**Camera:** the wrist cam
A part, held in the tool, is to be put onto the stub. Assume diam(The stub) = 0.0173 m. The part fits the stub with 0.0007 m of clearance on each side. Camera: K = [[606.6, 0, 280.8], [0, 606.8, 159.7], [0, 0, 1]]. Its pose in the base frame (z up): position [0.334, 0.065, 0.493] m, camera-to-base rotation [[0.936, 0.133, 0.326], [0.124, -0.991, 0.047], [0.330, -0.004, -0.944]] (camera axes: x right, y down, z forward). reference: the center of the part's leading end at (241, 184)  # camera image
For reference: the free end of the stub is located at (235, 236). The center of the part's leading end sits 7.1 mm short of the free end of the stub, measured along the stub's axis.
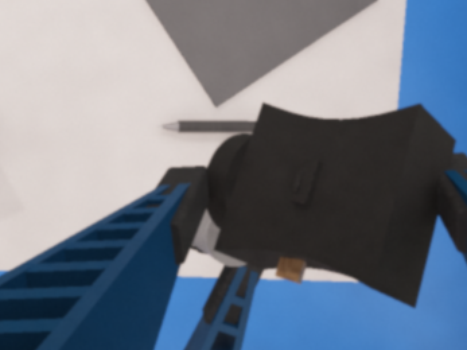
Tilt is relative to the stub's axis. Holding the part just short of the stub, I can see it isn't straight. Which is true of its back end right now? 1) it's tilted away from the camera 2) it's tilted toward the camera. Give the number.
1
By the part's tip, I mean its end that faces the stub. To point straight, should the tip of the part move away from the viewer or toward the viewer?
away
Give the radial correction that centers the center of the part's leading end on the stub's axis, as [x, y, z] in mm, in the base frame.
[2.3, -15.1, 0.0]
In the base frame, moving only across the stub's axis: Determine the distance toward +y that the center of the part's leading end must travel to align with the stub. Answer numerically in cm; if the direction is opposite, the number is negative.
-1.51
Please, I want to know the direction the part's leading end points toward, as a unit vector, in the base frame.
[-0.50, 0.01, -0.87]
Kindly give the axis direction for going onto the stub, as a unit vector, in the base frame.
[0.01, 0.00, -1.00]
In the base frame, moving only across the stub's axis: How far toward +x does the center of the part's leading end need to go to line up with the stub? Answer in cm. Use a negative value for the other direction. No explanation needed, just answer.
0.23
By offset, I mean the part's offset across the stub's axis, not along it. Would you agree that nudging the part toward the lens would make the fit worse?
Yes
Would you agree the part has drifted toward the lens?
Yes
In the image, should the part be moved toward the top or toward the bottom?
Bottom
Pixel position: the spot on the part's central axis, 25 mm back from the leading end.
(312, 193)
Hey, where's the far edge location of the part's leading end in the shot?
(272, 197)
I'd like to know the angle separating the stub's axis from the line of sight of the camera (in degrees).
16.0
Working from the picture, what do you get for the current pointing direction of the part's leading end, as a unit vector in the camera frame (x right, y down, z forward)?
[-0.75, -0.07, 0.65]
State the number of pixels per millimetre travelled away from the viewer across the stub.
3.4
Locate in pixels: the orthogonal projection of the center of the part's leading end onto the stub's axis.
(242, 239)
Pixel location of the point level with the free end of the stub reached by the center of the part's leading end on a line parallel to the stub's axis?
(234, 183)
